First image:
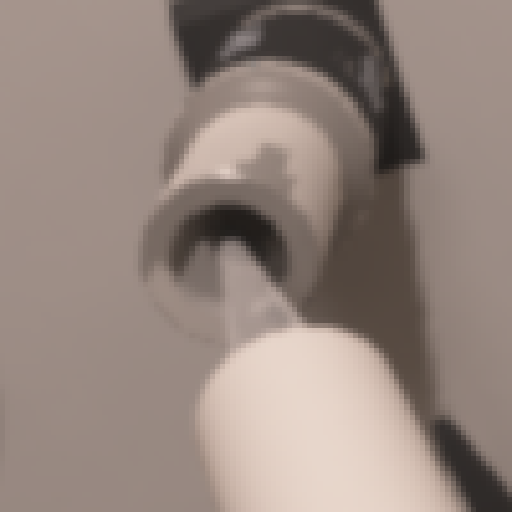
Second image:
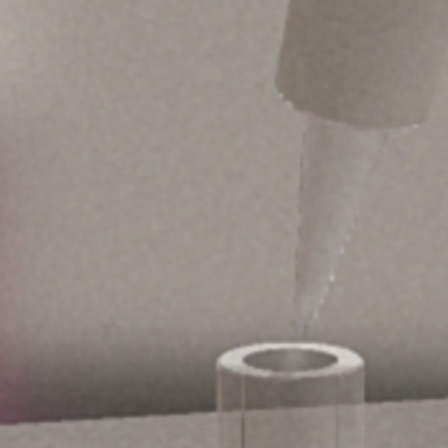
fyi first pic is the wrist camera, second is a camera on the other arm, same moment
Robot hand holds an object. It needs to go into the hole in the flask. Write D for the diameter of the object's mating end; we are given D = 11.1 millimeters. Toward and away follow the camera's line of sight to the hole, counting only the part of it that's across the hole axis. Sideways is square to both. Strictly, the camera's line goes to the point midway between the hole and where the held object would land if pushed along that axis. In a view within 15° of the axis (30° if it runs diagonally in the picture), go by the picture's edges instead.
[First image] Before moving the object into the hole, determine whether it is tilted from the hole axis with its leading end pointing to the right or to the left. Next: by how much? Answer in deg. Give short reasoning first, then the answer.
Leading end at (230, 249)
30 mm back along its center line: (291, 401)
If it were straight, that would be at (189, 344)
The difference has a component of 116.6 px to the right
At about 11.24 px/mm, that's 116.6 / 11.24 = 10.4 mm
Its tail end leans asin(10.4 / 30) = 20° that way, so its leading end points to the left
Answer: Left, 20 deg

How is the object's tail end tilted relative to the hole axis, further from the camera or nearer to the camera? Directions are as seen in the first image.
Further

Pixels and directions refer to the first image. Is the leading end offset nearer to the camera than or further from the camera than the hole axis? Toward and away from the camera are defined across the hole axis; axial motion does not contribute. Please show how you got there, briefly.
The first image: leading end at (230, 249), hole at (229, 260)
The second image: leading end at (301, 333), hole at (290, 359)
Let g be the gap along the axis, d the offset away from the first image's camera, and s the offset to the right in the first image
s ≈ -0.3 mm
In the first image it looks -1.1 mm out along the axis: 0.31 g + 0.95 d = -1.1
In the second image it looks 3.3 mm out along the axis: 0.97 g - 0.16 d - 0.18 s = 3.3
Solving: g = 3.0 mm, d = -2.1 mm
Answer: Nearer
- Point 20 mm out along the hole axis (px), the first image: (203, 321)
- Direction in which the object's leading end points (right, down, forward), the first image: [-0.28, -0.42, 0.87]
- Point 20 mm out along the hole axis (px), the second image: (290, 204)
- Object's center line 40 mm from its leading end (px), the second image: (365, 36)
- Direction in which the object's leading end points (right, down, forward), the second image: [-0.17, 0.84, 0.52]
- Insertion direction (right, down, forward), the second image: [0.00, 0.97, 0.24]
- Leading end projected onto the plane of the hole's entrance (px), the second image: (300, 356)
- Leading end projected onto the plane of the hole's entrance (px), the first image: (234, 241)
